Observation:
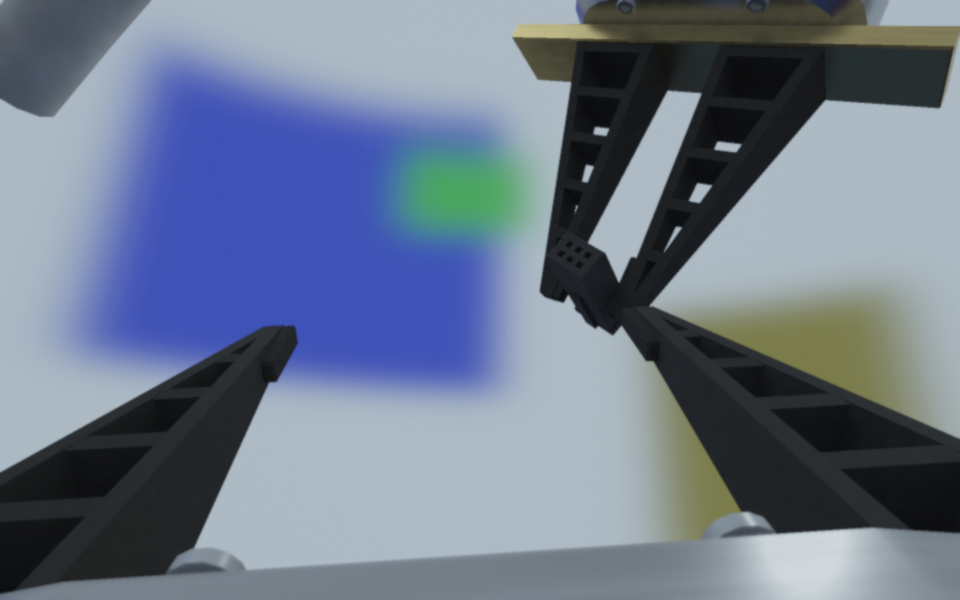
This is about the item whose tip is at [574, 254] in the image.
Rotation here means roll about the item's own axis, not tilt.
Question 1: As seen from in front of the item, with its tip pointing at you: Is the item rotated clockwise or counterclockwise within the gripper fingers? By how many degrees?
clockwise, 14°
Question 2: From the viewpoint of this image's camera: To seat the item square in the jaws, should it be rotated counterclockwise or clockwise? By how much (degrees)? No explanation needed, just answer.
counterclockwise, 14°
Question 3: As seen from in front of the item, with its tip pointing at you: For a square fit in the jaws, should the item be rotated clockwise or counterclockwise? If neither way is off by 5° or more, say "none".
counterclockwise
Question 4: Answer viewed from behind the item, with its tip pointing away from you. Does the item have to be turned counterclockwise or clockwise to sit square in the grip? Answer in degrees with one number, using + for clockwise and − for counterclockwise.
+14
